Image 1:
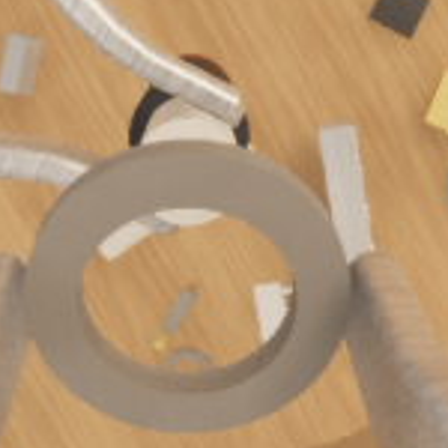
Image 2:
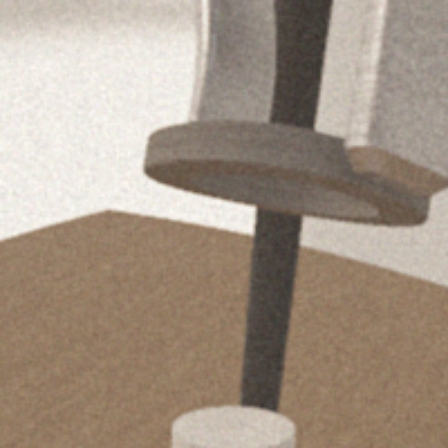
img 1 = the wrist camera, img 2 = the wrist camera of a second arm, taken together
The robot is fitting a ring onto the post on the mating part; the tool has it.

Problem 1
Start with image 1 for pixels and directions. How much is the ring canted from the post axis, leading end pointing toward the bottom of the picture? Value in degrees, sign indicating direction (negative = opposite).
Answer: -10
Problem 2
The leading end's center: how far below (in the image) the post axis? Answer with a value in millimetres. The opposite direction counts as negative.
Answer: 7
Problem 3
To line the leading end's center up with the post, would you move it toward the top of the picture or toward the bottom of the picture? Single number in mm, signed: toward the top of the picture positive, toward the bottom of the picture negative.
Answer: 7
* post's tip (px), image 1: [187, 173]
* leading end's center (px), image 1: [187, 287]
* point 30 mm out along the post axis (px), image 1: [185, 226]
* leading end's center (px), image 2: [284, 196]
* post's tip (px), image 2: [233, 426]
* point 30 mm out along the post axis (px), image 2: [237, 205]
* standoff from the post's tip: 32 mm
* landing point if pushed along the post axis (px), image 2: [276, 418]
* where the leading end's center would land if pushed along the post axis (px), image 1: [189, 217]
